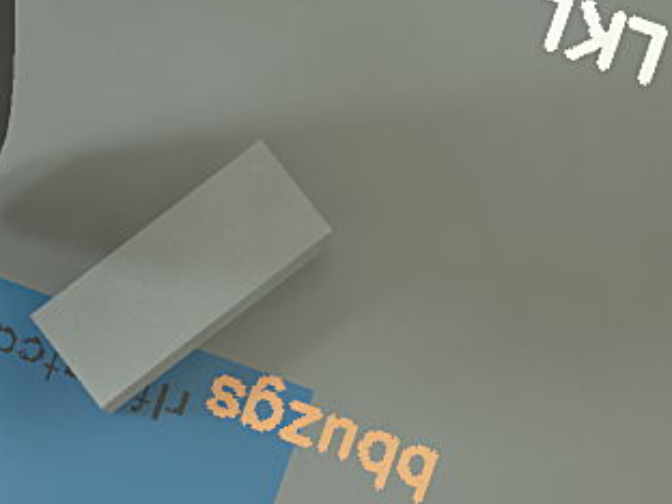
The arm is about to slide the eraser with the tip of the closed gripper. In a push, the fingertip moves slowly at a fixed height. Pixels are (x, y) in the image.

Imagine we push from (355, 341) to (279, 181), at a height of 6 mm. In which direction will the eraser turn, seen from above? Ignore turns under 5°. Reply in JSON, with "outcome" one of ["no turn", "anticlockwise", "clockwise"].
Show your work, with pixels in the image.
In the image, it goes mostly up.
The center of mass is at (183, 280).
The push's line passes right of the center of mass.
Pushing up, right of the center of mass, turns it counterclockwise.
Answer: {"outcome": "anticlockwise"}
